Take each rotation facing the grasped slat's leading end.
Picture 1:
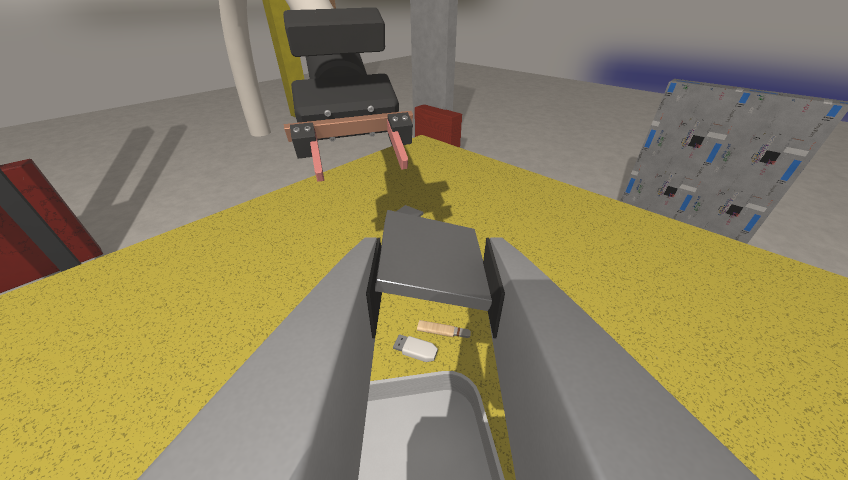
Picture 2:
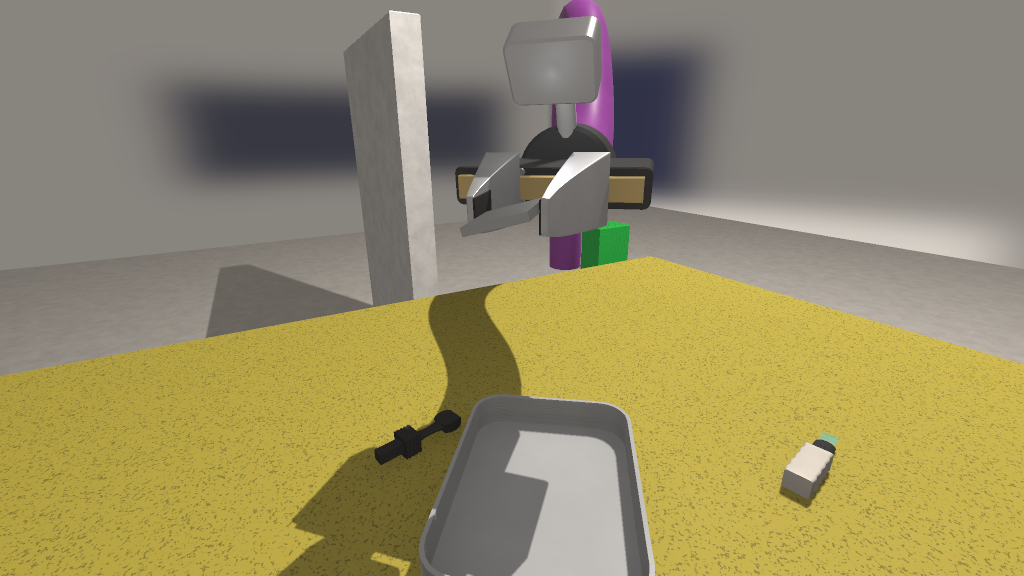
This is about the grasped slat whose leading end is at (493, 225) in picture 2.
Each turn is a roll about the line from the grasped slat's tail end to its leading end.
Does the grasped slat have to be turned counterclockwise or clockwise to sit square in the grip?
clockwise

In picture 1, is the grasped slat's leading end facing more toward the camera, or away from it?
away
